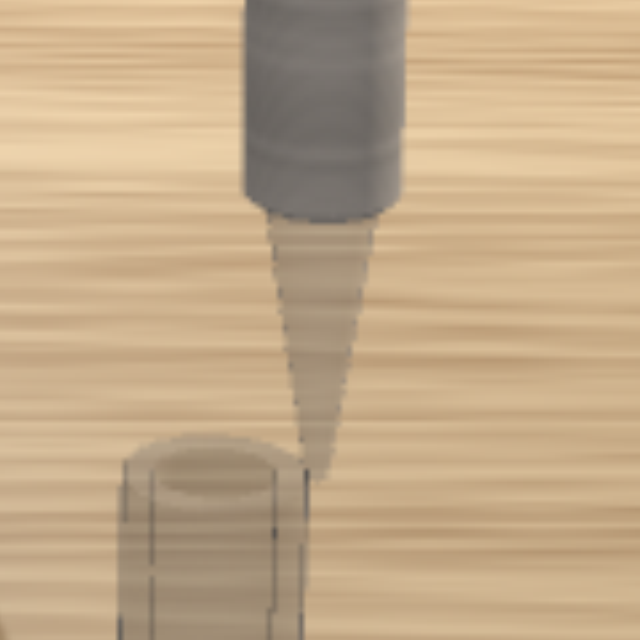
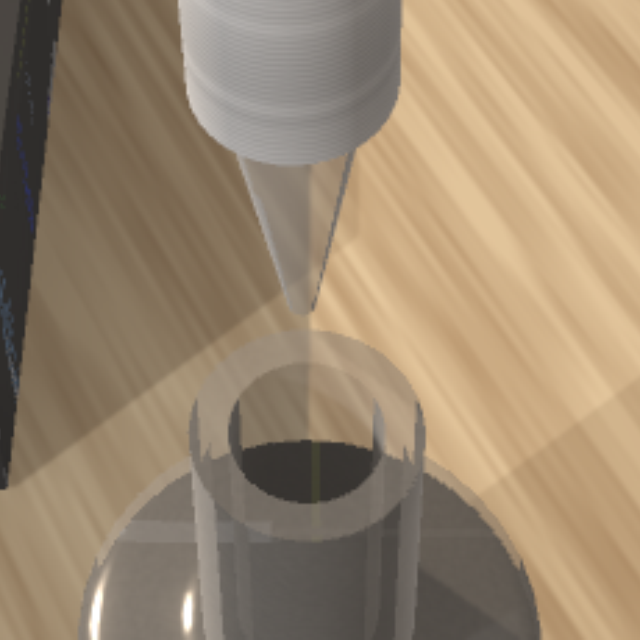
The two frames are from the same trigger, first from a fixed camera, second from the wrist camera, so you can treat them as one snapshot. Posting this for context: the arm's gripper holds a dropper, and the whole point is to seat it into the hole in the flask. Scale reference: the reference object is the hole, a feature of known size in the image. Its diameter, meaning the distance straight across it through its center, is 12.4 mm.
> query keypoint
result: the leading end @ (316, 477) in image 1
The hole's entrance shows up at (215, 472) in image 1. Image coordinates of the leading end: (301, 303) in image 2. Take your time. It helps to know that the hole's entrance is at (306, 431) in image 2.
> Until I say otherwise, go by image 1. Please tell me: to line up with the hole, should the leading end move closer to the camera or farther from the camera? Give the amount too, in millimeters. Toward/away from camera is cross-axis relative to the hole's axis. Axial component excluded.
3.8 mm farther

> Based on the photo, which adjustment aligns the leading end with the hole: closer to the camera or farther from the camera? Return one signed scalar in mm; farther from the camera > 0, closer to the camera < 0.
+3.8

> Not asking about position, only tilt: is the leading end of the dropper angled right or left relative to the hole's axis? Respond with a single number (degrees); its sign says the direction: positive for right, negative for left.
+1

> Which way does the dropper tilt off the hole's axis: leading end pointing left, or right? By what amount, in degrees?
1 deg right

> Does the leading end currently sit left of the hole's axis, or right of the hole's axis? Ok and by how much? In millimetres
10.0 mm right

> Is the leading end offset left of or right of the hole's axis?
right

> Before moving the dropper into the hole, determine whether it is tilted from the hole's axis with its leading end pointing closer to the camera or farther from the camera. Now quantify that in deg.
1 deg closer

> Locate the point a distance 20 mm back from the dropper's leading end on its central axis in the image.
(320, 286)

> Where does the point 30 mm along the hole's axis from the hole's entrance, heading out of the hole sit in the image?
(224, 188)

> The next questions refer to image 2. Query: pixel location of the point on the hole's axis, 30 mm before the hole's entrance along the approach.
(304, 204)

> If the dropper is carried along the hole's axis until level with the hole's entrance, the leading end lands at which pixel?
(302, 315)

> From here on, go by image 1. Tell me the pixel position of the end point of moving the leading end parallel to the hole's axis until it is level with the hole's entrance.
(315, 492)
